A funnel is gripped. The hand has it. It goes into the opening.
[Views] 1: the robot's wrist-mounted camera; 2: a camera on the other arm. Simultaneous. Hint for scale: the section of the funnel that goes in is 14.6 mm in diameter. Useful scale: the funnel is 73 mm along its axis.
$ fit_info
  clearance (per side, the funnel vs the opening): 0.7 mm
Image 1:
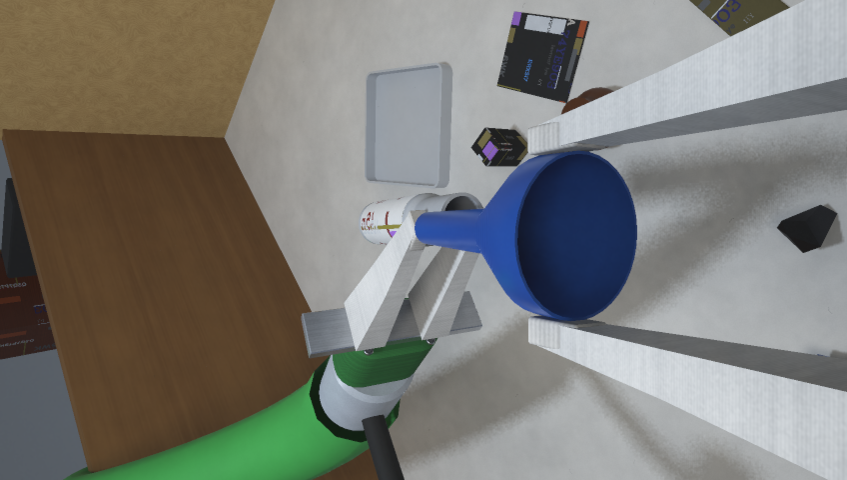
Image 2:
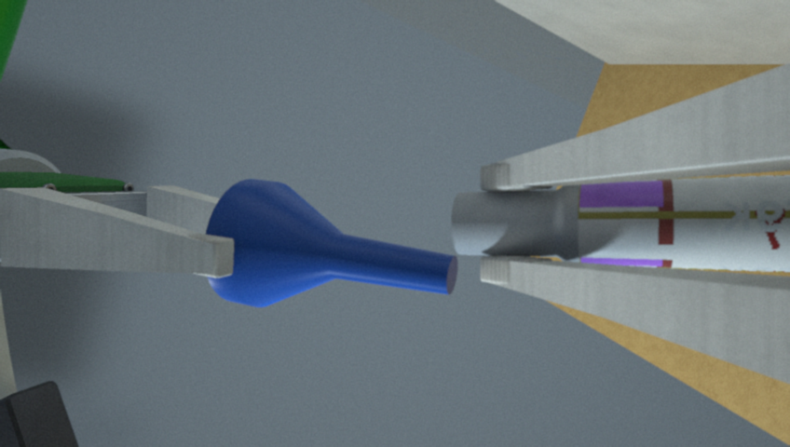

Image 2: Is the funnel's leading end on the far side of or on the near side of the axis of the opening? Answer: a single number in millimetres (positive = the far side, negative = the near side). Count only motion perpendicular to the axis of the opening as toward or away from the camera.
-2.2

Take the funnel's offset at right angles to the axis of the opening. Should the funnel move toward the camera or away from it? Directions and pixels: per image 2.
away

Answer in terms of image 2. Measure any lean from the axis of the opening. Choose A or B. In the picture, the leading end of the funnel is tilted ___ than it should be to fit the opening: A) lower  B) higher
A

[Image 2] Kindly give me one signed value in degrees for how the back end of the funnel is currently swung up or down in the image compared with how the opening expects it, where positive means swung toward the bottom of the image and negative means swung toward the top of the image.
-7°

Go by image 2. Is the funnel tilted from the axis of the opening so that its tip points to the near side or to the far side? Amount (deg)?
Far side, 3°

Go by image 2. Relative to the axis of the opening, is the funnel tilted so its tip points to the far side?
Yes
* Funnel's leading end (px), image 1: [428, 228]
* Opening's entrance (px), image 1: [463, 217]
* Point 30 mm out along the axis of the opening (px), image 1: [505, 214]
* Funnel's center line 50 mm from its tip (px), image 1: [519, 233]
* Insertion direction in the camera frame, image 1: [-0.40, -0.01, 0.92]
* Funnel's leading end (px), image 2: [452, 275]
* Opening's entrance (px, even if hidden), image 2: [460, 223]
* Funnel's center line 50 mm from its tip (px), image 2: [306, 250]
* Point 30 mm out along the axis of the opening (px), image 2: [371, 223]
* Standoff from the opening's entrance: 1.7 mm
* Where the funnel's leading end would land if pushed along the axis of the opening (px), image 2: [457, 275]
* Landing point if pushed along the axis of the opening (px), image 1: [426, 228]
